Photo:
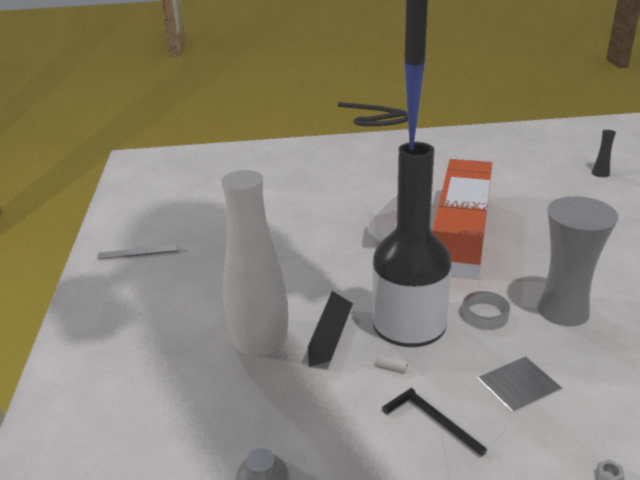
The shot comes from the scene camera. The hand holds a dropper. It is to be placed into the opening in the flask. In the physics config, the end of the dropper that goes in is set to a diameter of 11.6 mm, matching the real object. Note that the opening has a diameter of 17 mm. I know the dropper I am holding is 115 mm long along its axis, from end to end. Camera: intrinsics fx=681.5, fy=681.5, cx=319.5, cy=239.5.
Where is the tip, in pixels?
[411, 148]

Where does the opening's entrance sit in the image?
[416, 149]

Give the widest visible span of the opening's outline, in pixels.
27

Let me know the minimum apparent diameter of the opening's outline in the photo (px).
12

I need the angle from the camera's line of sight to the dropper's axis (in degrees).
65

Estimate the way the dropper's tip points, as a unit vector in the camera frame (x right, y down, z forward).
[0.04, 0.84, 0.54]

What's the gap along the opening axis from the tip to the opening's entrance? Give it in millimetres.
1.6 mm

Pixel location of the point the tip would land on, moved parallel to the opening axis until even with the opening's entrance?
[411, 151]

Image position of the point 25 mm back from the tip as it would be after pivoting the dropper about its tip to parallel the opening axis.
[412, 110]

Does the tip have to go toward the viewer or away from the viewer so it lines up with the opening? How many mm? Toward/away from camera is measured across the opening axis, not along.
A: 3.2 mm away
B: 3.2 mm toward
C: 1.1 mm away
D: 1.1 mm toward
A

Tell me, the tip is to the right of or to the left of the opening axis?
Left

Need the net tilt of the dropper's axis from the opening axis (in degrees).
0
